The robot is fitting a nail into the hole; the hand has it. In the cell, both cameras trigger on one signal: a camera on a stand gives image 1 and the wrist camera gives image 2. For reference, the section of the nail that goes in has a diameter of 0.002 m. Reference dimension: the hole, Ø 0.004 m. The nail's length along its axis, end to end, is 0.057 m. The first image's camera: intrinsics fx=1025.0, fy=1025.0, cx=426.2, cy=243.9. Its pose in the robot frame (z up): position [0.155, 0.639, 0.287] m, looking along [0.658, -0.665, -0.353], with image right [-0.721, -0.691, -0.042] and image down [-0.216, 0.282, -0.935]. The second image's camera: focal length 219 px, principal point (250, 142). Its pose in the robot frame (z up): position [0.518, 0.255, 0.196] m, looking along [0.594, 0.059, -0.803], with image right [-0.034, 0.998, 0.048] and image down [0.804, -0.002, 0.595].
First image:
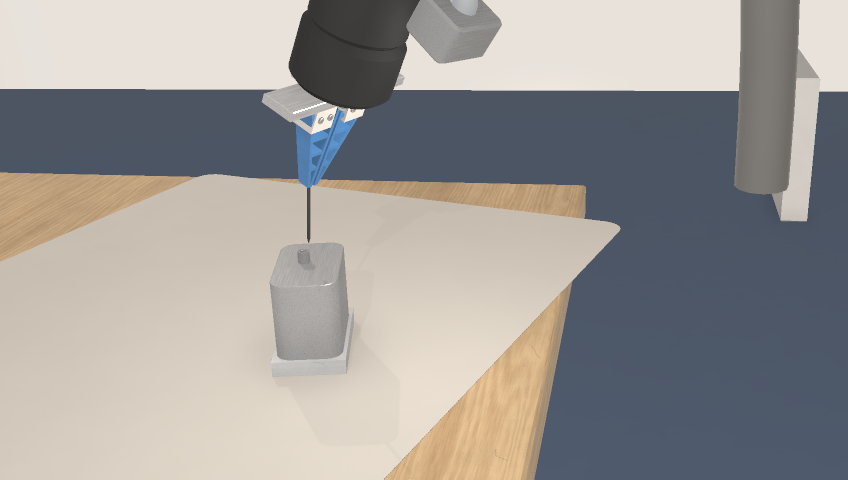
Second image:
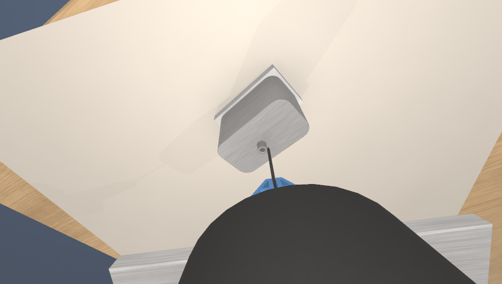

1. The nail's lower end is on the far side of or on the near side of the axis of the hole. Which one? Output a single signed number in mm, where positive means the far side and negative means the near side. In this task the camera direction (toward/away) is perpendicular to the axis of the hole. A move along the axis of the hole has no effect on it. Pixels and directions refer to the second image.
-8.6

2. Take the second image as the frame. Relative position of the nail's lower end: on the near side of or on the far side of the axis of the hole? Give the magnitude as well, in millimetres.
8.6 mm to the near side

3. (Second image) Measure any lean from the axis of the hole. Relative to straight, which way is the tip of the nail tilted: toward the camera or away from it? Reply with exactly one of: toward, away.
away

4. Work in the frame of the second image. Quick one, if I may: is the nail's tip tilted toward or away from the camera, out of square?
Away

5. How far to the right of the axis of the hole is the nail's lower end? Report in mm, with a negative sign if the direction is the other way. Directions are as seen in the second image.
4.4
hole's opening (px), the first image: (303, 251)
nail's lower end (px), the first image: (308, 243)
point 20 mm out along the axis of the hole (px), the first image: (300, 220)
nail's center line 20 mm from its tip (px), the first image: (308, 212)
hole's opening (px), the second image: (262, 150)
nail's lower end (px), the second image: (268, 147)
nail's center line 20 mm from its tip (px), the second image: (270, 163)
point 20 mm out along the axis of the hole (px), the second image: (265, 168)
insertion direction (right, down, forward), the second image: [-0.05, -0.59, 0.80]
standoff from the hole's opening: 8.1 mm
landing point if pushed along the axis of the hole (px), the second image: (266, 140)
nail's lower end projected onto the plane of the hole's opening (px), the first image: (309, 255)

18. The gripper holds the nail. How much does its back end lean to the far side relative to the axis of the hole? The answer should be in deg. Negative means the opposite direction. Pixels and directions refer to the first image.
-3

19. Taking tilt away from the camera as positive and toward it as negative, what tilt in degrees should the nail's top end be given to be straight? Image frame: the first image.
+3°

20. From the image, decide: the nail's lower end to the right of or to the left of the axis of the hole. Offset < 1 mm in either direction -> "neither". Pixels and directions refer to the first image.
right
